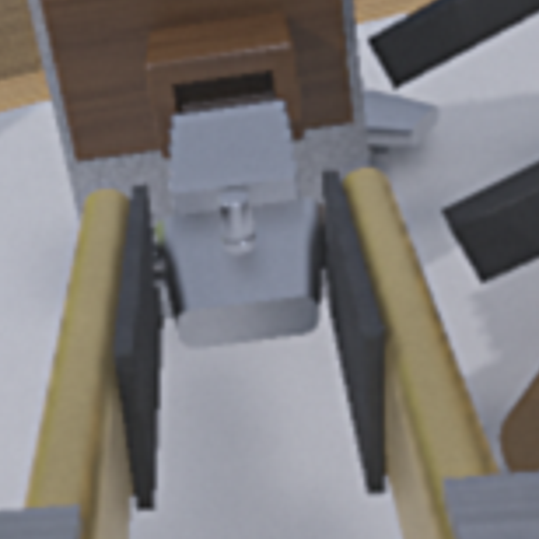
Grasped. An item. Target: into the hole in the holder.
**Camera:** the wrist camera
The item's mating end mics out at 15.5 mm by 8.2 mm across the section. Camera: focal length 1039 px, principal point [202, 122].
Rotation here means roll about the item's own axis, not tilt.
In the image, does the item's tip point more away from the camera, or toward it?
Away

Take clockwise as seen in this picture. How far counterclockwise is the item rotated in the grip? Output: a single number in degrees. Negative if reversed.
+3.7
